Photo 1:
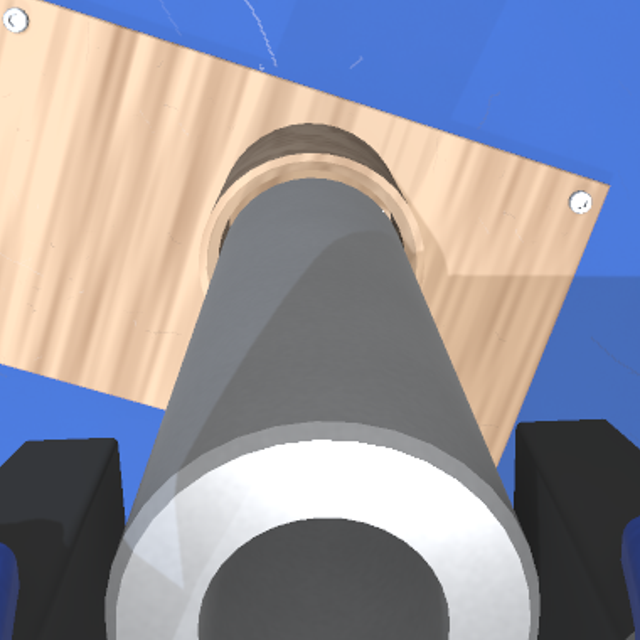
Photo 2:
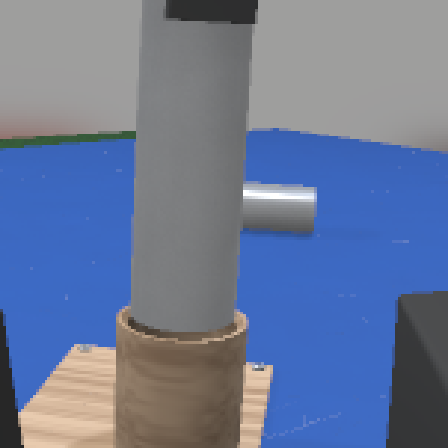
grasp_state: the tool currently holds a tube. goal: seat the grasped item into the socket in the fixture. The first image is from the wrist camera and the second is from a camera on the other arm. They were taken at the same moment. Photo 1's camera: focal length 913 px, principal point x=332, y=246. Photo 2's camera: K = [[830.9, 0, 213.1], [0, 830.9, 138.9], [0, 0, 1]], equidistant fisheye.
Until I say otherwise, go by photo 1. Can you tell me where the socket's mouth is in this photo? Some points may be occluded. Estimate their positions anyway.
x=312, y=265
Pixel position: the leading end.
x=312, y=267
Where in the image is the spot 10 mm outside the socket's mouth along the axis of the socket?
x=312, y=281
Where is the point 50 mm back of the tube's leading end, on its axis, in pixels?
x=316, y=378
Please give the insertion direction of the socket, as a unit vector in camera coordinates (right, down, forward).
[-0.03, -0.25, 0.97]
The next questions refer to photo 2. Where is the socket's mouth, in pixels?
x=182, y=318
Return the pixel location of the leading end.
x=182, y=314
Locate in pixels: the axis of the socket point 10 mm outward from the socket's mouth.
x=184, y=287
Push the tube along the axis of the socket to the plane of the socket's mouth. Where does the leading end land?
x=182, y=318
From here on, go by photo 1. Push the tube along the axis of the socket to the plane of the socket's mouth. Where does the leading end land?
x=312, y=265
